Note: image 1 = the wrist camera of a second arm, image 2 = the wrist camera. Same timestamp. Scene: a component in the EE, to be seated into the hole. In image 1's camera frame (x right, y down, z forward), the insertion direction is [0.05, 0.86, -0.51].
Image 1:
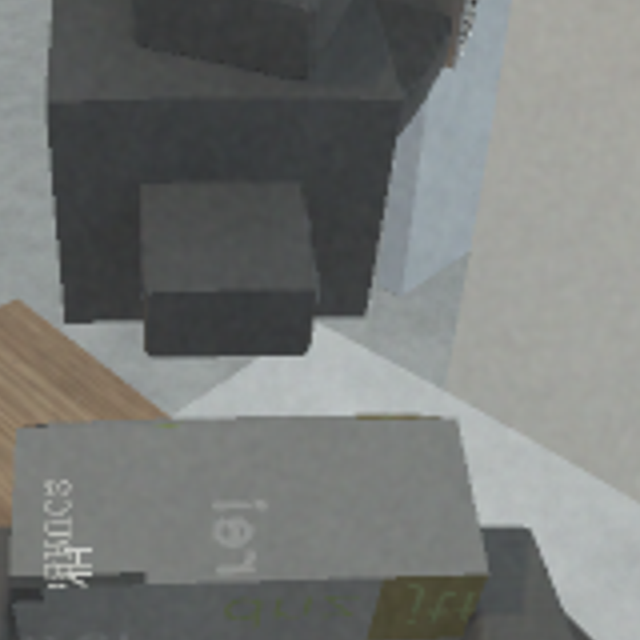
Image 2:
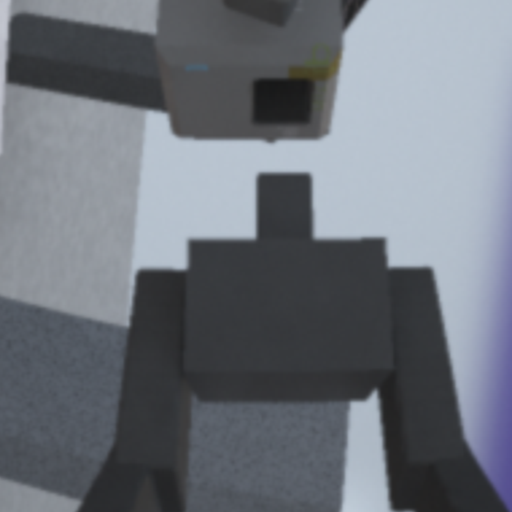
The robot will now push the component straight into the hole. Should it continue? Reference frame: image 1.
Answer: Yes. It's lined up and straight, so slide it straight in.
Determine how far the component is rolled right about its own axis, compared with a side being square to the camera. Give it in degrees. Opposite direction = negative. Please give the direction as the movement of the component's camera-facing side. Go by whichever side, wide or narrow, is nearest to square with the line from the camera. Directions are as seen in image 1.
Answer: +6
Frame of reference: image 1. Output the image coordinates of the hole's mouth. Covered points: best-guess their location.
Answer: (243, 476)
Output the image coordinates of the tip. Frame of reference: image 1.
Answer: (230, 324)
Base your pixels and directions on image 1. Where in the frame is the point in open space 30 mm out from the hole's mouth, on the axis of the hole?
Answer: (222, 238)
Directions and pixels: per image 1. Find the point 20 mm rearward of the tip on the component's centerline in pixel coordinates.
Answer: (218, 188)
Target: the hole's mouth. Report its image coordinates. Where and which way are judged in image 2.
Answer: (281, 103)
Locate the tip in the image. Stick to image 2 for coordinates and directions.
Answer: (283, 189)
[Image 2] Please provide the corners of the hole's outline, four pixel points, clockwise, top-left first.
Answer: (252, 80), (313, 80), (308, 124), (253, 124)
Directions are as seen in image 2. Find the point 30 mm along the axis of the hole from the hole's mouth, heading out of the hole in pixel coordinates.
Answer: (283, 253)
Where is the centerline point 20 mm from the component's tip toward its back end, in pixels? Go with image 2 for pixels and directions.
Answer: (284, 296)
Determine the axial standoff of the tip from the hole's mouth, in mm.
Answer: 17.9
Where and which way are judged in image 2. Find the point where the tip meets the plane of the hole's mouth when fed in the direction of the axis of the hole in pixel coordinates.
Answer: (281, 103)
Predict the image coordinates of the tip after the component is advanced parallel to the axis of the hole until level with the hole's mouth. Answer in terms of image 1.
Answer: (243, 476)
